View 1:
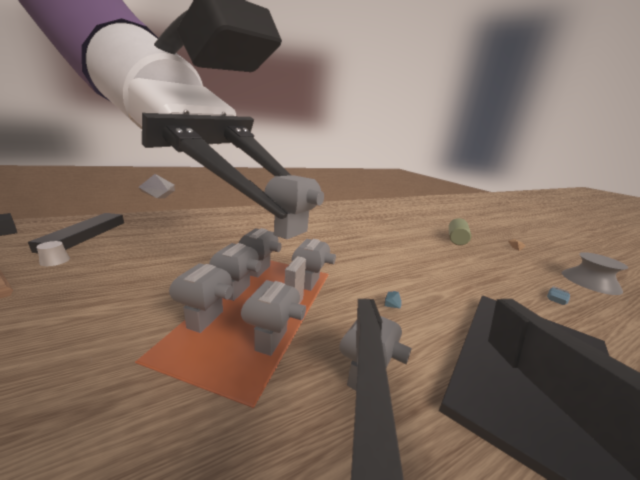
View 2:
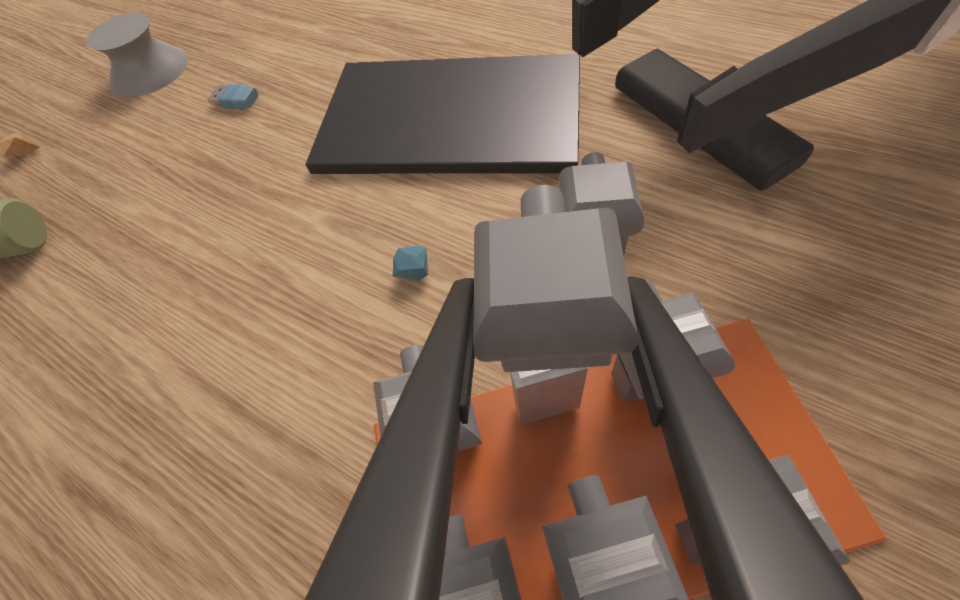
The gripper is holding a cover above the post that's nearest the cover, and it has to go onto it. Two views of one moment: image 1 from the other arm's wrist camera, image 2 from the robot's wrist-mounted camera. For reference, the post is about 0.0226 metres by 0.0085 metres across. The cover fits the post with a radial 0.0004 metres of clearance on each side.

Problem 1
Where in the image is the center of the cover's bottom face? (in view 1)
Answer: (291, 233)
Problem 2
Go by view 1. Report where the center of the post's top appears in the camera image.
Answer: (296, 261)
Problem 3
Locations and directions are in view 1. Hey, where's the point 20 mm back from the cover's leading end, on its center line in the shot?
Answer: (292, 207)
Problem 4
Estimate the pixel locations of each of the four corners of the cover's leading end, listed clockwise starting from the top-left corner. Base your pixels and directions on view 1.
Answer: (273, 235), (294, 227), (307, 231), (287, 239)
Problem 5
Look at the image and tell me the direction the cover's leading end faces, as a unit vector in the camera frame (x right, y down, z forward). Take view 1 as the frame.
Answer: [-0.10, 0.93, 0.34]
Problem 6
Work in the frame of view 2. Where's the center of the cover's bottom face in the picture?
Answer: (554, 346)
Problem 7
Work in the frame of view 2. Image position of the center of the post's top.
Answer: (547, 363)
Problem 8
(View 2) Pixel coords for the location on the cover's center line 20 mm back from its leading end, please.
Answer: (551, 309)
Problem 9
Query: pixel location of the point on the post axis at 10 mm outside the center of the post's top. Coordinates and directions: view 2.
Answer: (547, 349)
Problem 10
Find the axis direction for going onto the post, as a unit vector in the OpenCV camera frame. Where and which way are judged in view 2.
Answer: [0.11, 0.50, 0.86]
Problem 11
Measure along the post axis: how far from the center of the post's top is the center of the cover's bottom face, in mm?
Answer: 23 mm
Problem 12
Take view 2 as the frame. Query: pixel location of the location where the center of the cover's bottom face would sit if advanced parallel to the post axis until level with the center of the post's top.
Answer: (553, 378)
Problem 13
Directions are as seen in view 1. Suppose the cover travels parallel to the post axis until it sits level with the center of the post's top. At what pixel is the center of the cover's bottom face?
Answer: (289, 260)
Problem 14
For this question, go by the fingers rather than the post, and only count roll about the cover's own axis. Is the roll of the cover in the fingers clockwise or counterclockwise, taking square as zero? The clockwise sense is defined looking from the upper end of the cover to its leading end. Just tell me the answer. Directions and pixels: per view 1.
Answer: Counterclockwise
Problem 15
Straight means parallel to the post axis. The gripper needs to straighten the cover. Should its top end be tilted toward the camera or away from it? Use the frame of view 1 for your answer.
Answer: toward
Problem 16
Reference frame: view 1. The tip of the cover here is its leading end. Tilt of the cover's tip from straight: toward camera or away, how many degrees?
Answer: Toward, 3°
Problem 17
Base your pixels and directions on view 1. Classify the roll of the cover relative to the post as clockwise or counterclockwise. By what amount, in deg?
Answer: 14° clockwise
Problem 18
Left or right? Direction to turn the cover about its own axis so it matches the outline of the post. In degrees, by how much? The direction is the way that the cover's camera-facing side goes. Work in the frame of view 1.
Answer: 14° right
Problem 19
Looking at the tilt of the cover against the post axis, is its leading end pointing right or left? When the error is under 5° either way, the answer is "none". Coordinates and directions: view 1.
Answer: none
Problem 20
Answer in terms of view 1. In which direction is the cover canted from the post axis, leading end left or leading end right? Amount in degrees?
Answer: 1° left
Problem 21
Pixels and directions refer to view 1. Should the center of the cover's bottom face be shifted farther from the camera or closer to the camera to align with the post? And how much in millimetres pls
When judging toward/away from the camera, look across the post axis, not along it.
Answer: 2 mm closer
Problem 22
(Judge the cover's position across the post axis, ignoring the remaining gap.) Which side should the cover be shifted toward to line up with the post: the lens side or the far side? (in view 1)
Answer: the lens side
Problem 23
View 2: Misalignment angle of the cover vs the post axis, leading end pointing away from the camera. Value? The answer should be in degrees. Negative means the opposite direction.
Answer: 1
